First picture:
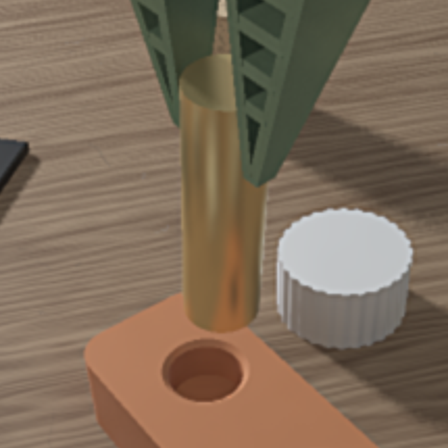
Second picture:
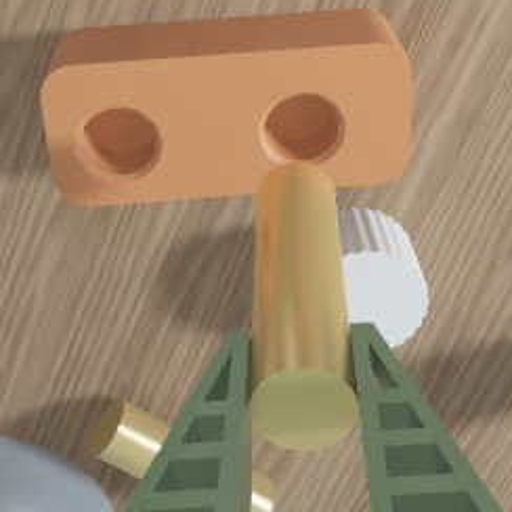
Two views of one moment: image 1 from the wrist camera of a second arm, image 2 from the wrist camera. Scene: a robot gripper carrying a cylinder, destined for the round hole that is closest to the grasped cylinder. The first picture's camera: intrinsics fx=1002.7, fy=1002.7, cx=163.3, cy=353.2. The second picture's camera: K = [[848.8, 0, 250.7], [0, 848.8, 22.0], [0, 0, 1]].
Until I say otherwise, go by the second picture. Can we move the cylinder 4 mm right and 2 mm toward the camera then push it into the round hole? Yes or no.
No. Tilt the cylinder's tail end 5.1° right, pivoting on its leading end. Then make that move, and slide it straight in.
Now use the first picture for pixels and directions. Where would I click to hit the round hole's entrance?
(205, 369)
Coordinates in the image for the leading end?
(221, 304)
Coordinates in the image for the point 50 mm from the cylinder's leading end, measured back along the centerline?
(226, 106)
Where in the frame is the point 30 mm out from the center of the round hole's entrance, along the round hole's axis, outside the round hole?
(198, 270)
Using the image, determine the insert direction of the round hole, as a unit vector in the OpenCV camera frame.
[0.08, 0.69, 0.72]
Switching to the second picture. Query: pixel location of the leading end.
(296, 196)
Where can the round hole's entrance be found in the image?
(302, 131)
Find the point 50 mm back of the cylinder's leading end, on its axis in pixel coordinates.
(302, 384)
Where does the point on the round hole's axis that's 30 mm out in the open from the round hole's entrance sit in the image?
(320, 206)
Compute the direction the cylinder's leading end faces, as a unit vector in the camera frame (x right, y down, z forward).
[0.03, -0.38, 0.93]
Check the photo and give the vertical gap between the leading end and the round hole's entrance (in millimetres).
22 mm
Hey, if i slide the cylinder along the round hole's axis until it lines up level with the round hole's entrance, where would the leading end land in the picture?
(285, 142)
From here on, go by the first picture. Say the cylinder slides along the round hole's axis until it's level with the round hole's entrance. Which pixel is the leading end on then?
(224, 374)
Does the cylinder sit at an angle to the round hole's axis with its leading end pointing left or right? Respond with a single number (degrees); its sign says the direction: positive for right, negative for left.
-2.8
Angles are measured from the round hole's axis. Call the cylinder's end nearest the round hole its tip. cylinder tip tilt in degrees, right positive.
-2.8
